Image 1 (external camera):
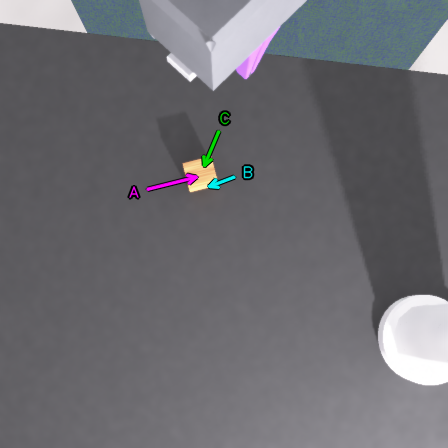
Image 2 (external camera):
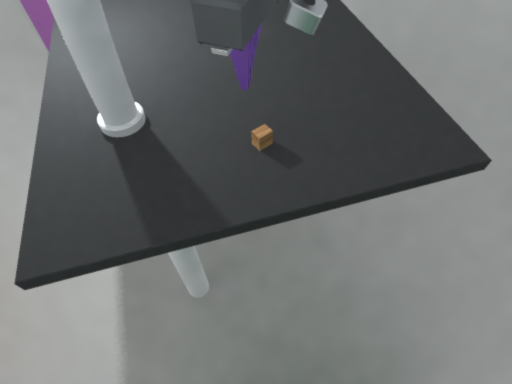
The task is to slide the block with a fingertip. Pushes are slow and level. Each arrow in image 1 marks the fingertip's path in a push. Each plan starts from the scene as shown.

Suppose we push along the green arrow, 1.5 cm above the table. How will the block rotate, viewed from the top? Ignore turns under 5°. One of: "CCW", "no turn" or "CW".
CW

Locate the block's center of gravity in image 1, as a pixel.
(200, 174)

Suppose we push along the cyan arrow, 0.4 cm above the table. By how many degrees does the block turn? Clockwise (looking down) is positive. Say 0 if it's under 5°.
39
